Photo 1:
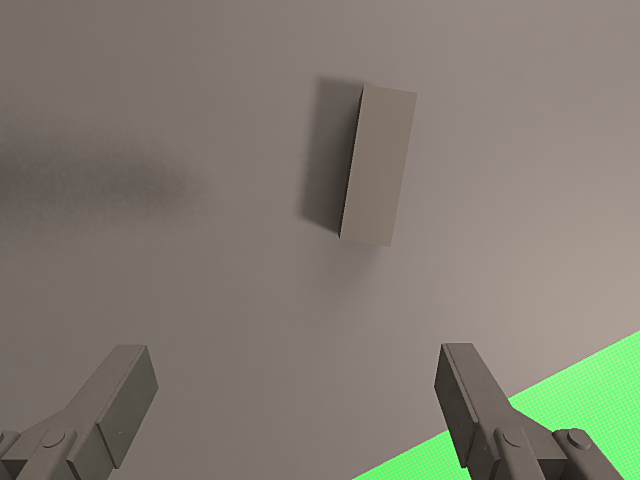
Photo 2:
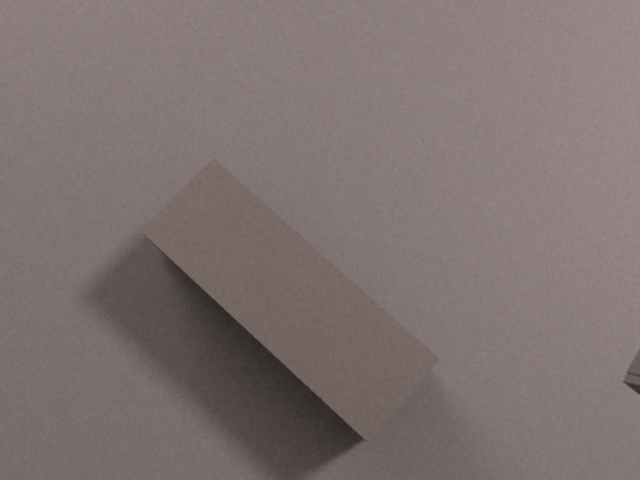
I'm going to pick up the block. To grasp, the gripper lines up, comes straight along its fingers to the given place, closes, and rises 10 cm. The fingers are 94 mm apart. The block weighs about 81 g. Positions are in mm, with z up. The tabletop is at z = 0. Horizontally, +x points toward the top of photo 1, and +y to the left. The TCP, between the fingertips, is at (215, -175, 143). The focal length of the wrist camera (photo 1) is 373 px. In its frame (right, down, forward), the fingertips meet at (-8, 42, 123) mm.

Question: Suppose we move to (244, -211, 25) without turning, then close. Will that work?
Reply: Yes.

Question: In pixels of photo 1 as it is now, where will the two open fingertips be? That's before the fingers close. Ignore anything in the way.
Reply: (290, 239) and (438, 238)

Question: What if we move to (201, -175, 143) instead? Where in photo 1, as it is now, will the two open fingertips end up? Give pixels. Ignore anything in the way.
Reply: (155, 407) and (435, 407)

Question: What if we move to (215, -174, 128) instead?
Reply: (167, 349) and (421, 347)

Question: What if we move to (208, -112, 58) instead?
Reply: (111, 309) and (278, 308)
